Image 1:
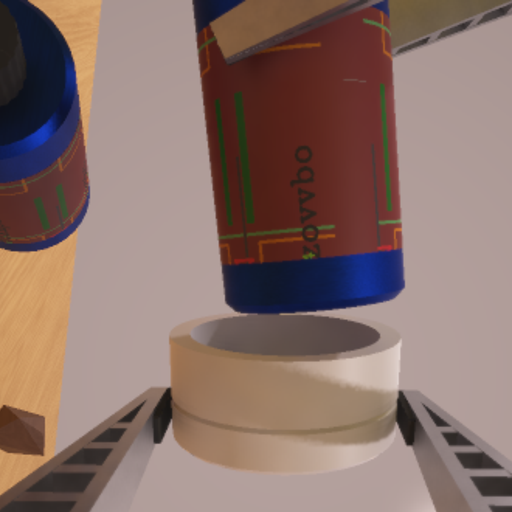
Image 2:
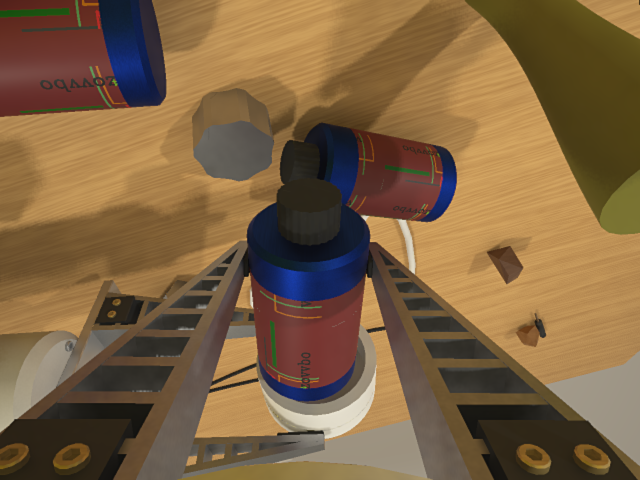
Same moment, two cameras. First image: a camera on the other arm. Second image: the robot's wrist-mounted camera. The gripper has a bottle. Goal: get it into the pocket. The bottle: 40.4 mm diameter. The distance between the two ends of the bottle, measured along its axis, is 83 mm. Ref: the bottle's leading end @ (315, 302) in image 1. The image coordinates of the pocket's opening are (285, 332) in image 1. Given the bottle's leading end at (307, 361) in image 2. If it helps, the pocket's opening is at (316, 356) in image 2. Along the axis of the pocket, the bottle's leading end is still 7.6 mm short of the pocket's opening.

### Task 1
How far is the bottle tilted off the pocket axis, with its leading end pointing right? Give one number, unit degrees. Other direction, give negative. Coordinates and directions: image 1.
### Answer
6
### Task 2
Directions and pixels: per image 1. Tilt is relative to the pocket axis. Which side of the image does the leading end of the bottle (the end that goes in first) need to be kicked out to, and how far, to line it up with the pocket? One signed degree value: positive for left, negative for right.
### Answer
6°
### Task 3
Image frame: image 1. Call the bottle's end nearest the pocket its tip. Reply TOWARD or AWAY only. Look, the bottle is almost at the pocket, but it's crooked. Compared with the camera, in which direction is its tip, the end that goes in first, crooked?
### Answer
TOWARD
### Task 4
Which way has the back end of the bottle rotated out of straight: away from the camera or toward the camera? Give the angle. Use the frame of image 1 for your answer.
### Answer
Away from the camera, 5°
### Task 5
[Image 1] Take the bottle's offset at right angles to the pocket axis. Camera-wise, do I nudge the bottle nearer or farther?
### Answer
farther
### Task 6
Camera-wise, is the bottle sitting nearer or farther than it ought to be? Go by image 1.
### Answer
nearer
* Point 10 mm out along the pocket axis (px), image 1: (286, 289)
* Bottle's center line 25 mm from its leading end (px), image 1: (305, 189)
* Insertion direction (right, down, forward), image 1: [-0.02, 0.96, 0.28]
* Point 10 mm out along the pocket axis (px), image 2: (314, 344)
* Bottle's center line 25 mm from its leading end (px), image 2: (307, 321)
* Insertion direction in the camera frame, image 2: [0.06, 0.72, 0.69]
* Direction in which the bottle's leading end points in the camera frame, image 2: [-0.03, 0.79, 0.61]
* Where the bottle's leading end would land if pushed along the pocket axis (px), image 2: (308, 370)
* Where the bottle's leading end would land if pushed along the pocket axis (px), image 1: (314, 335)
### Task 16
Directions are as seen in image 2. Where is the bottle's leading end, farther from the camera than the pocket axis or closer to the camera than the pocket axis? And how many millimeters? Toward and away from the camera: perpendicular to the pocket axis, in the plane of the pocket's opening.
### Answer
6.2 mm closer
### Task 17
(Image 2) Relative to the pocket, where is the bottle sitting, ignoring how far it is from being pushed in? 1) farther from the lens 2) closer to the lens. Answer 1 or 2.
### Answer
2
